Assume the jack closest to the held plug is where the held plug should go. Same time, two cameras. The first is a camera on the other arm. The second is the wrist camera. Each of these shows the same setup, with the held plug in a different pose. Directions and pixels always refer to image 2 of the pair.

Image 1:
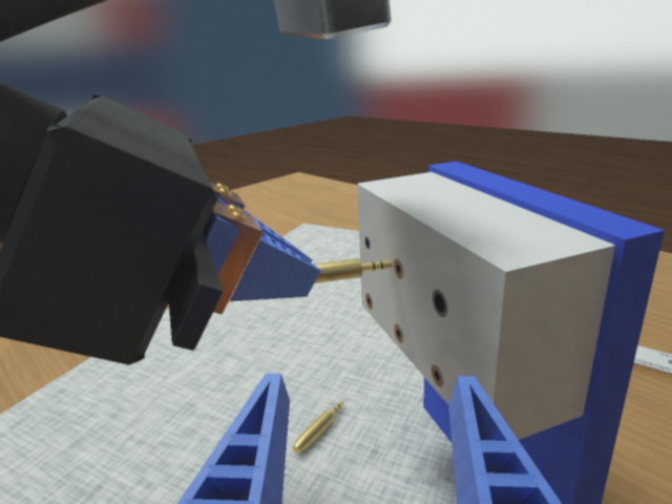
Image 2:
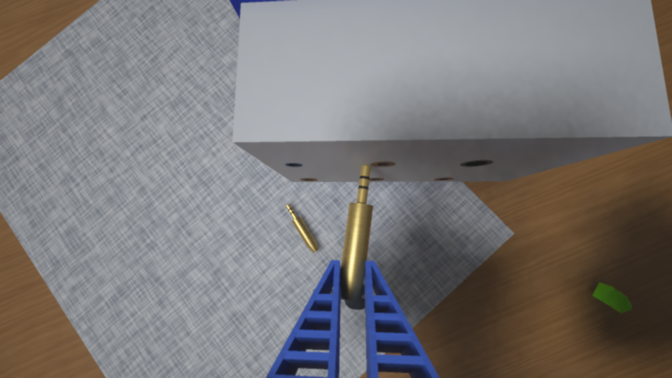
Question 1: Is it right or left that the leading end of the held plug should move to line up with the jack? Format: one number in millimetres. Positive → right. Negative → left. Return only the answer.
6

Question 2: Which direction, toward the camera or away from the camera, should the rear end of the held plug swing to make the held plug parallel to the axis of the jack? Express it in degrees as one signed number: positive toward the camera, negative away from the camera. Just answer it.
-2

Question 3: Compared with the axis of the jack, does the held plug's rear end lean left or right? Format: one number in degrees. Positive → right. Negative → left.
-7
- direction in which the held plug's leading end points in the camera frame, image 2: [0.14, -0.98, 0.14]

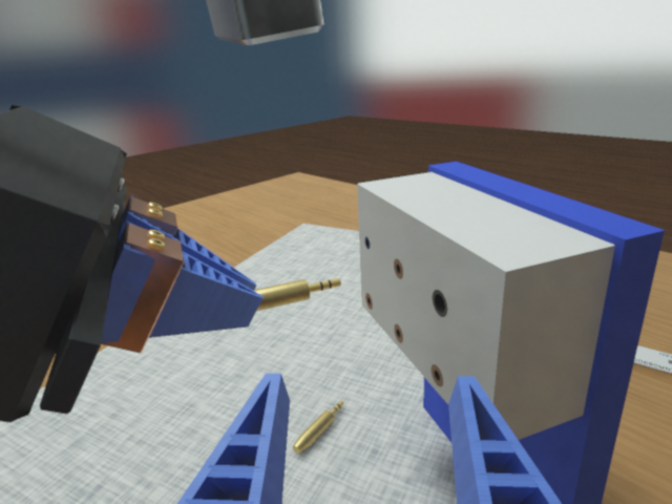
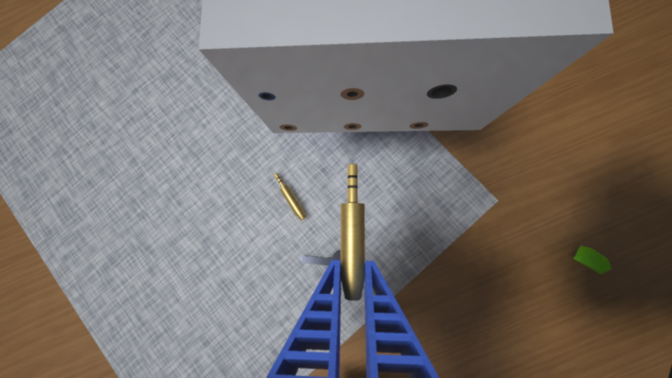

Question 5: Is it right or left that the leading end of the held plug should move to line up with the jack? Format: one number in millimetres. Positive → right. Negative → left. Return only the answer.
0

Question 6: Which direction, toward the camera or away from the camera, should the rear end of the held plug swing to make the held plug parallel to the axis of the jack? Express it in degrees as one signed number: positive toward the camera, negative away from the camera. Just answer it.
0

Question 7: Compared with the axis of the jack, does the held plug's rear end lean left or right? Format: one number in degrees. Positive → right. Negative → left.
0
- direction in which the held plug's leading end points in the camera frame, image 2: [0.01, -0.99, 0.13]
